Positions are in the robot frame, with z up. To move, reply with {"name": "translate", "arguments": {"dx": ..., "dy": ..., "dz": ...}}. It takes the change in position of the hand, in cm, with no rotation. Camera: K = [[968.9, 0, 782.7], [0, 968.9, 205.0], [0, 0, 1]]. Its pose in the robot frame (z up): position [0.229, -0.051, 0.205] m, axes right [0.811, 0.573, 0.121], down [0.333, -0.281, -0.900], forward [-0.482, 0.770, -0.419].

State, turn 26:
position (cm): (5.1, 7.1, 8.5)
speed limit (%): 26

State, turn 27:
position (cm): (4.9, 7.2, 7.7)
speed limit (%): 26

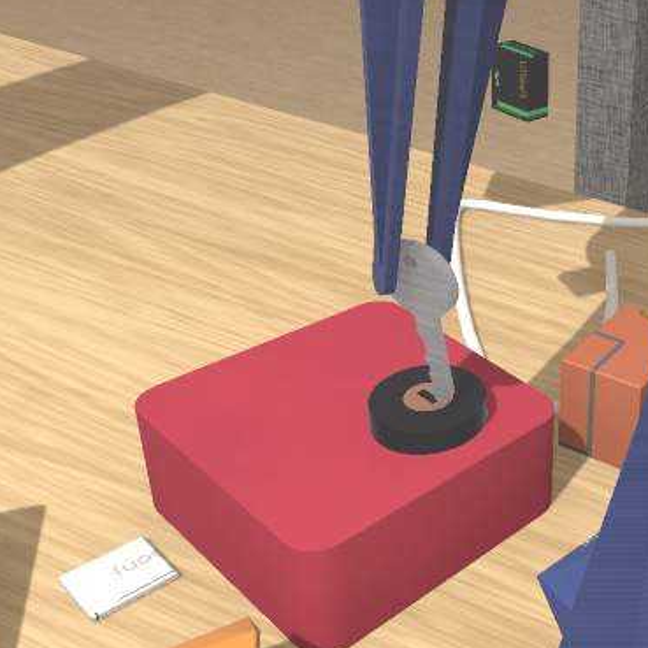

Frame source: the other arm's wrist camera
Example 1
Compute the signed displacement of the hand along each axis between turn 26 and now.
(-0.2, 0.1, -0.8)

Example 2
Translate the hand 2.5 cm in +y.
{"name": "translate", "arguments": {"dx": 0.0, "dy": 2.5, "dz": 0.0}}
